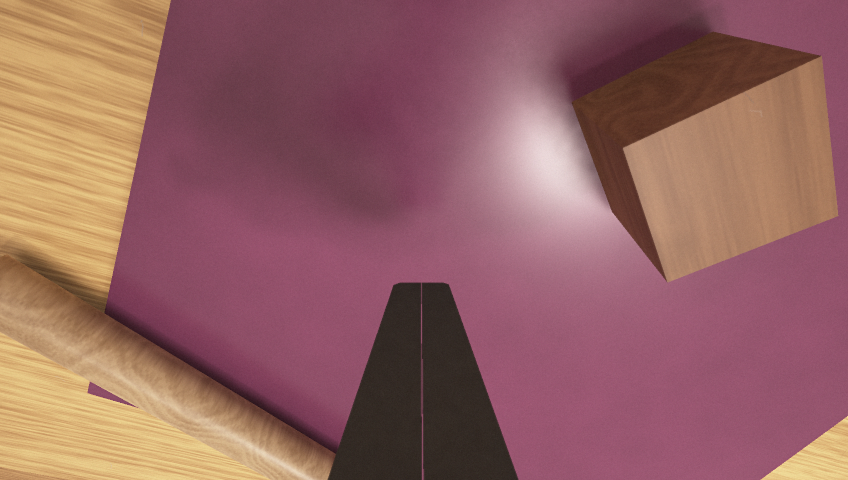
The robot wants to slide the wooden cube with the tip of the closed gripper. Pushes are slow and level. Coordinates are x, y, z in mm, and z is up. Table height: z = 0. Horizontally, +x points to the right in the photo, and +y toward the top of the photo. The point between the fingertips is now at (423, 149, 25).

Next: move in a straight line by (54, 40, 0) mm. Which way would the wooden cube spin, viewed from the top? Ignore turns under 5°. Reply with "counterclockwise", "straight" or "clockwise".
clockwise

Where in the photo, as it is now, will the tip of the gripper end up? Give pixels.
(664, 137)

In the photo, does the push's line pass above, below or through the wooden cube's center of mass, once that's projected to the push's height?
Above it
